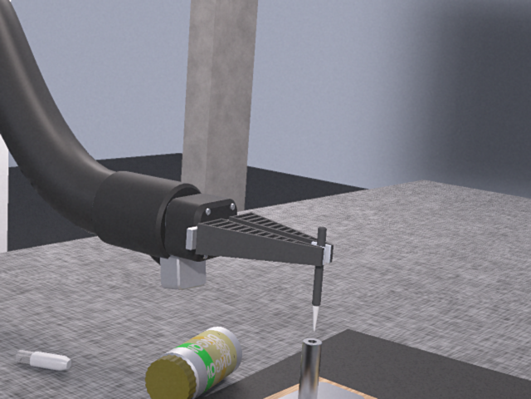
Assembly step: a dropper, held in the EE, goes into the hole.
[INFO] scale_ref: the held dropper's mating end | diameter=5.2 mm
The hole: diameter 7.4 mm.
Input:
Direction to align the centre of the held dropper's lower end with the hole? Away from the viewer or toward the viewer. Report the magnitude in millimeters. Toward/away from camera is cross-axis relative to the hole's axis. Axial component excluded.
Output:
Can't tell exactly from this view: probably between 9.0 mm toward and 1.0 mm away. I'd look again from closer, or from another side.
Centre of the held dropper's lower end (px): (314, 330)
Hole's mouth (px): (312, 341)
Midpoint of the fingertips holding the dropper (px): (327, 255)
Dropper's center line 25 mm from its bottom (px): (316, 300)
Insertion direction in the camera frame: [-0.07, 0.98, 0.18]
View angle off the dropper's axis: 71°
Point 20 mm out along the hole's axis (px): (314, 317)
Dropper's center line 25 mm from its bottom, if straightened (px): (316, 300)
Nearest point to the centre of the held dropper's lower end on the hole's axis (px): (313, 330)
